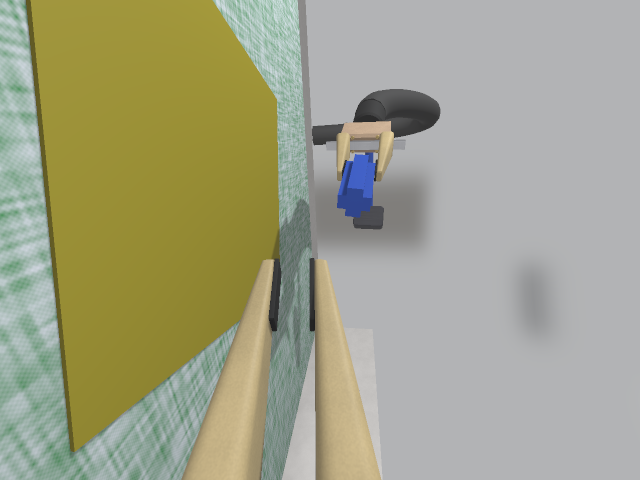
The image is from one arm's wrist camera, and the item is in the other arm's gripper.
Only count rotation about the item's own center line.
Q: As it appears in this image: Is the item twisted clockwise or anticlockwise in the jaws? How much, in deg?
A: 5° clockwise
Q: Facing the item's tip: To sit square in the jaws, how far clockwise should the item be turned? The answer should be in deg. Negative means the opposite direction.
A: -5
